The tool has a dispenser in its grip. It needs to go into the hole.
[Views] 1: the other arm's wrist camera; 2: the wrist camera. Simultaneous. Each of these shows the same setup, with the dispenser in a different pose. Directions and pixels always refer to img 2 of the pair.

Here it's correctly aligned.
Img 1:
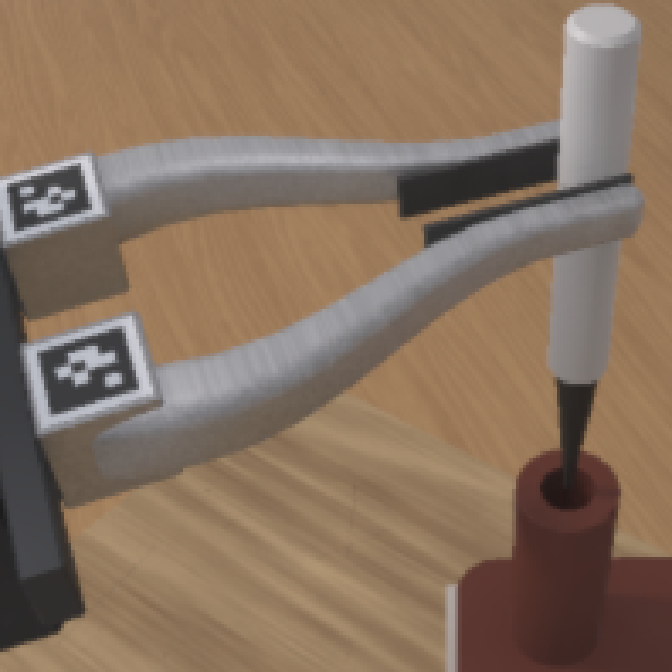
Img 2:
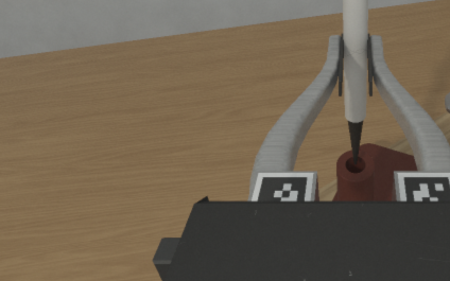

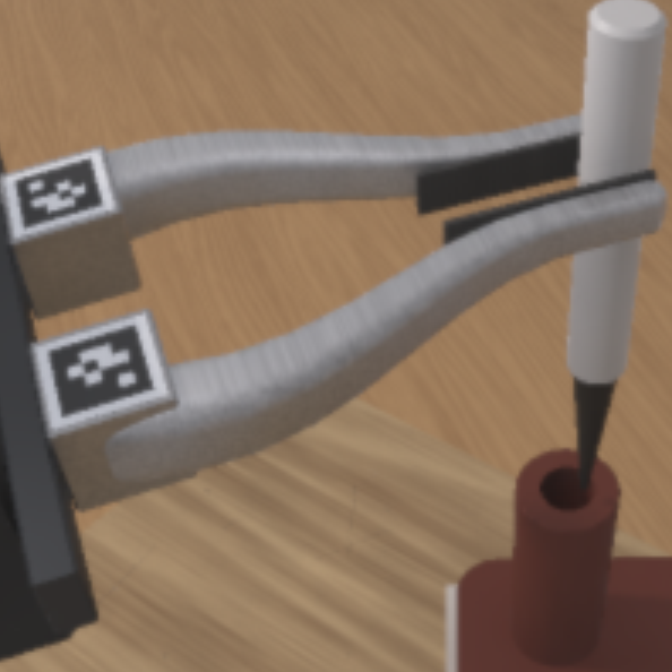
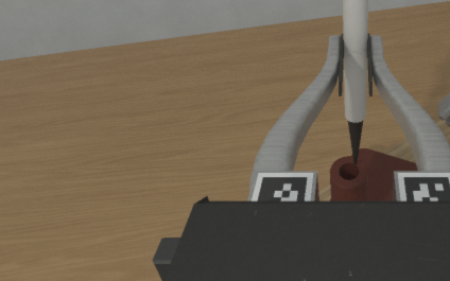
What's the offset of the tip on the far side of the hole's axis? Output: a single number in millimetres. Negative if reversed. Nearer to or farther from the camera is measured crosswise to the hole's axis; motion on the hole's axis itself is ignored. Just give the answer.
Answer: +1.7

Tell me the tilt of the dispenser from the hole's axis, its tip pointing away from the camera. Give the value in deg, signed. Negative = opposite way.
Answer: 0
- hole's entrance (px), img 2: [349, 171]
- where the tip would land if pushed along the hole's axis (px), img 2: [355, 168]

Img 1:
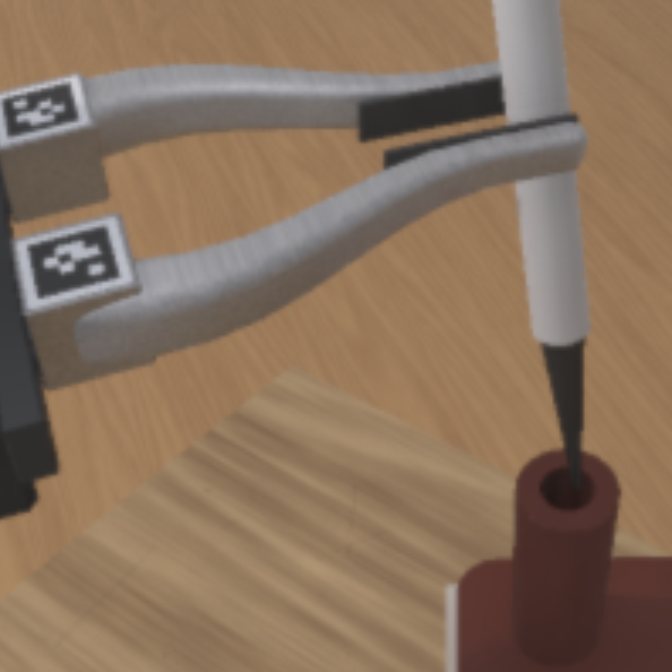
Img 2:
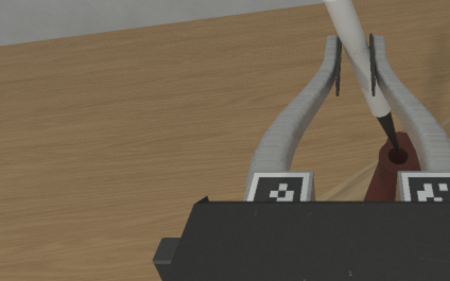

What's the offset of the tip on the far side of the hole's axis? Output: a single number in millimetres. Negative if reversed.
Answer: +1.9

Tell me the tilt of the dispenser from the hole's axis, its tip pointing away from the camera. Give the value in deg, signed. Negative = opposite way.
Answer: +4
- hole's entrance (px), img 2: [397, 155]
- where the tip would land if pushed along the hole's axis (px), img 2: [398, 153]

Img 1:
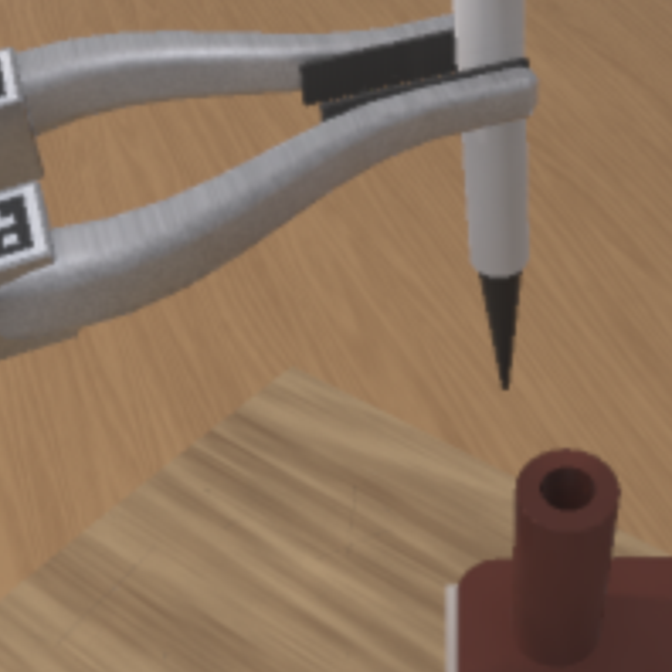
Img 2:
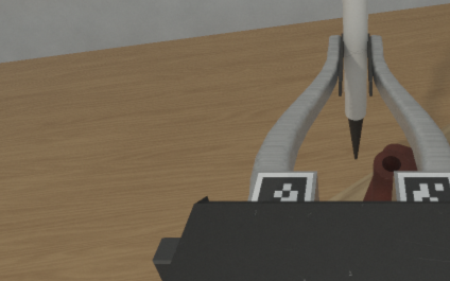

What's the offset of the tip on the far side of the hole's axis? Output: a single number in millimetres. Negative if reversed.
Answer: -6.7

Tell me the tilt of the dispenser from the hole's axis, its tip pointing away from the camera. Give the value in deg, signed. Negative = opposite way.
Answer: +2
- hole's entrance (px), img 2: [391, 163]
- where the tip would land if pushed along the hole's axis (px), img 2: [355, 171]
